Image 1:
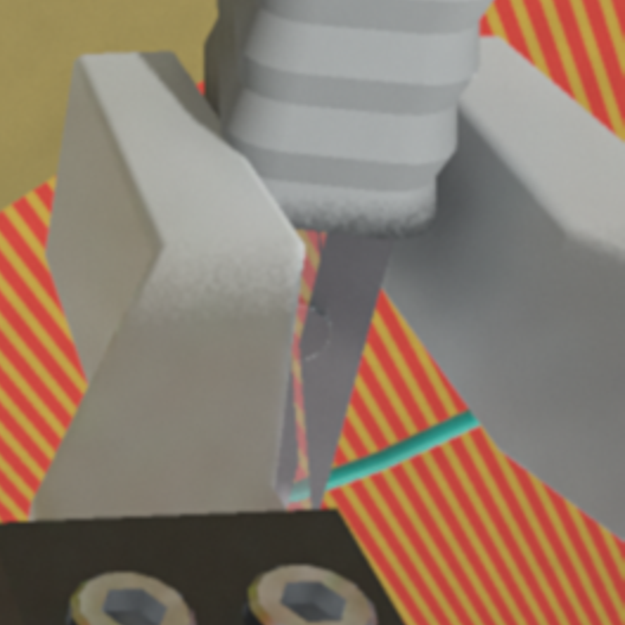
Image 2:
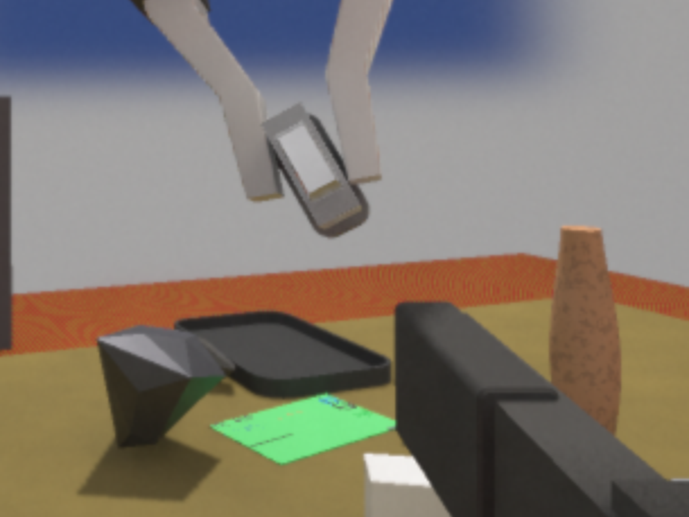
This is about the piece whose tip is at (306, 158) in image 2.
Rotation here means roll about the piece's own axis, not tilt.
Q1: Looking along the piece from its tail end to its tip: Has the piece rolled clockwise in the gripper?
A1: yes

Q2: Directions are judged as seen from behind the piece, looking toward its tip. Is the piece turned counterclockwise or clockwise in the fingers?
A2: clockwise
